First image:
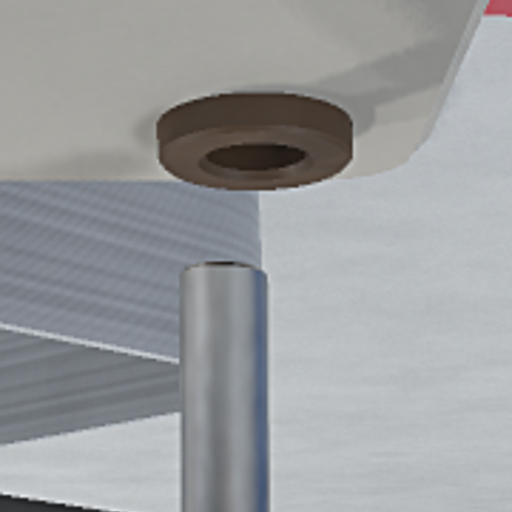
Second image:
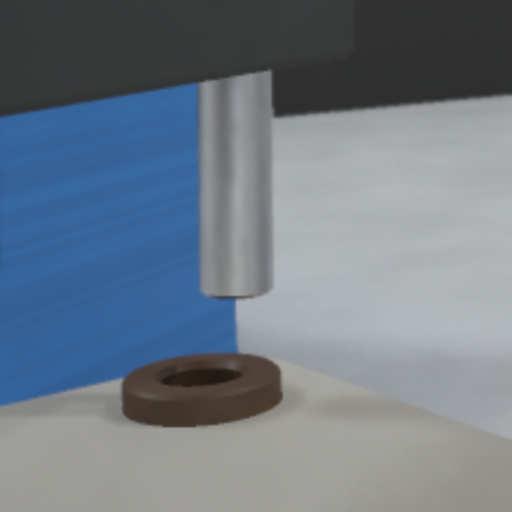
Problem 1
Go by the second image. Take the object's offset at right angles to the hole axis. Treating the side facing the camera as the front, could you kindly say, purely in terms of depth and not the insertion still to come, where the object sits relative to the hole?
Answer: In front of it
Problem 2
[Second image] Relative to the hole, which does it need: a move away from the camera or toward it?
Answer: away
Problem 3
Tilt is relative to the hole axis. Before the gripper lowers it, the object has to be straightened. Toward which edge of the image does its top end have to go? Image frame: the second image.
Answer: Left
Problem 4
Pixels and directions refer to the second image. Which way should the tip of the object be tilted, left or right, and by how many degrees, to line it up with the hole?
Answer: Right, 2 degrees
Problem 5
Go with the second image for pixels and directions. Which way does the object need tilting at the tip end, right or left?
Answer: Right
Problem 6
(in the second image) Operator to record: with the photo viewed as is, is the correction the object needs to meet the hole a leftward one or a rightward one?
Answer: Leftward
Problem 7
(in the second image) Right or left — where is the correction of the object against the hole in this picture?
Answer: Left
